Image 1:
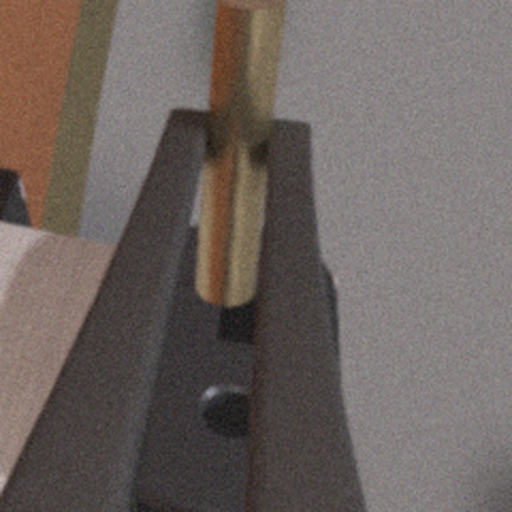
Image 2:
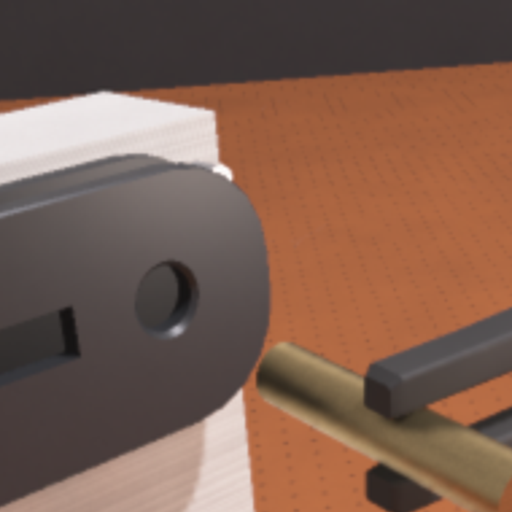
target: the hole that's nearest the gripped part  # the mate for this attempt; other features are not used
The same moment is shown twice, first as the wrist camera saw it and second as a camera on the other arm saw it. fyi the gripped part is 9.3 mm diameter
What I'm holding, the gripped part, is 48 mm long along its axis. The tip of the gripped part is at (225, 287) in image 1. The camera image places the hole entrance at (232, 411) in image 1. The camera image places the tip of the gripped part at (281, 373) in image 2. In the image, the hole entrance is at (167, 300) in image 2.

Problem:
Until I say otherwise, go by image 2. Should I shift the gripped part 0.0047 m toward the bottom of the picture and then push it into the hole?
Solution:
No. That move goes the wrong way. Swing the gripped part's tail end 5 degrees toward the top of the picture and 3 degrees to the far side, pivoting on its leading end. Shift the gripped part 0.0047 m toward the top of the picture. Then slide it straight in.
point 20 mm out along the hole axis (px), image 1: (244, 338)
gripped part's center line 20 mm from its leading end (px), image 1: (234, 180)
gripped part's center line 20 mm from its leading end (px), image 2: (372, 419)
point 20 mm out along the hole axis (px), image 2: (250, 327)
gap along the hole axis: 0.0289 m
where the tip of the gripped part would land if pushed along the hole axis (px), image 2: (159, 329)
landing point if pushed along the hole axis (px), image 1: (210, 398)
